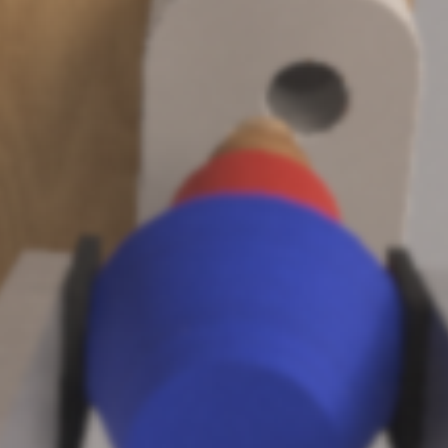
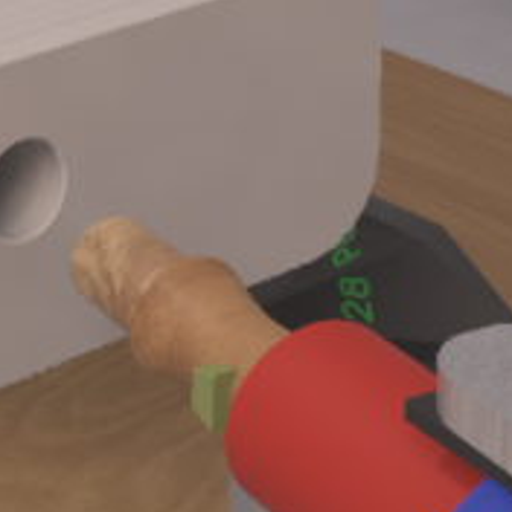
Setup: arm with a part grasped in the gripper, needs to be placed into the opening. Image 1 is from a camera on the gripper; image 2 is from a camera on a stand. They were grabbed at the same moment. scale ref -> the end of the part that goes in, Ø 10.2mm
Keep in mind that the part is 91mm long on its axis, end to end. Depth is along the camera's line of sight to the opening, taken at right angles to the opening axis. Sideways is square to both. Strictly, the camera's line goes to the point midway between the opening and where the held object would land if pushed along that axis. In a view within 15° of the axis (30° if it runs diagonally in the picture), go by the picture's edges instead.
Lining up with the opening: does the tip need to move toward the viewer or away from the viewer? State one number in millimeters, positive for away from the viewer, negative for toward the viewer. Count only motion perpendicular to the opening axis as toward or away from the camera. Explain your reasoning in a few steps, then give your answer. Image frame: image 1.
Image 1: tip at (261, 151), opening at (307, 99)
Image 2: tip at (108, 257), opening at (24, 190)
Let g be the gap along the axis, d the offset away from image 1's camera, and s the offset to the right in image 1
s ≈ -6.9 mm
In image 1 it looks 6.2 mm out along the axis: 0.41 g + 0.91 d + 0.04 s = 6.2
In image 2 it looks 11.2 mm out along the axis: 0.71 g + 0.54 d - 0.46 s = 11.2
Solving: g = 9.0 mm, d = 3.1 mm
So: -3.1
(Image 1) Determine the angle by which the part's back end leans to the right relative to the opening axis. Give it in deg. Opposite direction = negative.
-1
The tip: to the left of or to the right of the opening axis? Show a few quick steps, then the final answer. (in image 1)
Tip at (261, 151), opening at (307, 99)
Gap along the axis ≈ 8.9 mm
Pushed straight in, it lands at (259, 124)
Its miss has a component of 49.1 px to the left
Scale that way ≈ 7.12 px/mm
Offset = 49.1 / 7.12 = 6.9 mm
So: left
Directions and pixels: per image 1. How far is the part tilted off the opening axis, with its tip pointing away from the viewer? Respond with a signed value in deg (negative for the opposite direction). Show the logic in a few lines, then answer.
If it were straight, the part would be seen about 26° from end-on
It's seen about 14° from end-on
Its back end leans 26 - 14 = 12° toward the viewer, so its tip points away from the viewer
So: 12
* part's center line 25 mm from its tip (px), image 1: (256, 204)
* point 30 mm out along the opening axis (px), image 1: (319, 201)
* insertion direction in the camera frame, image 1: [-0.01, -0.36, 0.93]
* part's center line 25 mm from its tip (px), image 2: (237, 356)
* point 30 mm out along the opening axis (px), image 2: (220, 273)
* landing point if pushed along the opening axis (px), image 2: (54, 233)
